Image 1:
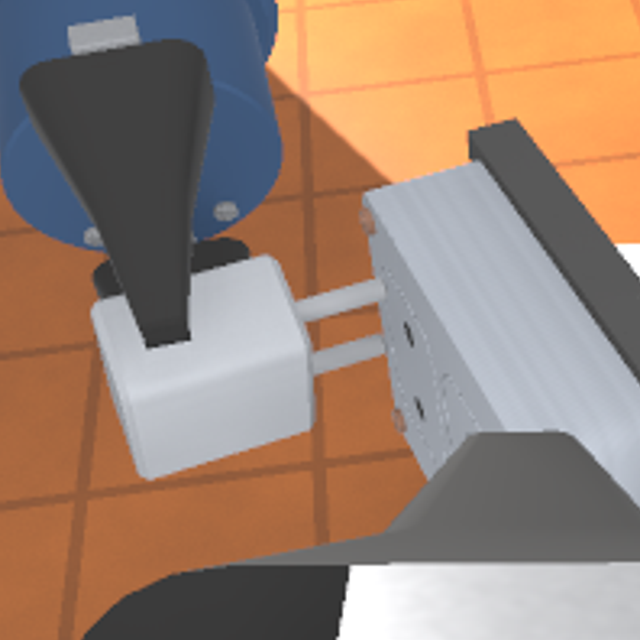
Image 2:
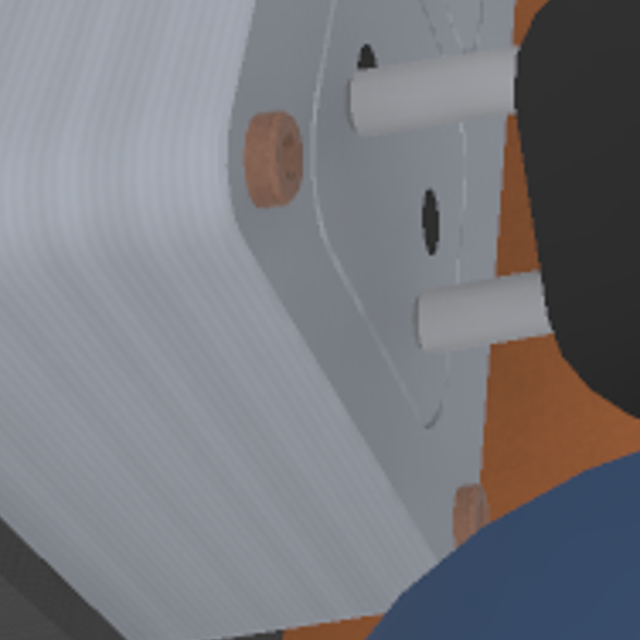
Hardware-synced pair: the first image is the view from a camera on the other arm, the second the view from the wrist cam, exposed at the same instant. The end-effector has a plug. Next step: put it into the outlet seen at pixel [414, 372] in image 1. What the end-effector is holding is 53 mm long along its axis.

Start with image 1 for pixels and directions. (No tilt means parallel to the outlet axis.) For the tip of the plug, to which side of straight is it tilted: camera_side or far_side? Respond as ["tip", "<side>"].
["tip", "far_side"]
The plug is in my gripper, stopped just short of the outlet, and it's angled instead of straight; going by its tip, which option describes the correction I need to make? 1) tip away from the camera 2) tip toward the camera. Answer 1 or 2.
2
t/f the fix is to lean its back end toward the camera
false
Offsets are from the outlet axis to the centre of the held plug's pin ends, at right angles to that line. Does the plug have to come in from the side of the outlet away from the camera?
Yes
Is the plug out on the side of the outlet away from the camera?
Yes
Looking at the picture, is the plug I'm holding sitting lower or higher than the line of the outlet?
higher
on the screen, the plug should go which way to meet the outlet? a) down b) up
a
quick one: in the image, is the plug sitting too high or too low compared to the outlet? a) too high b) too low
a
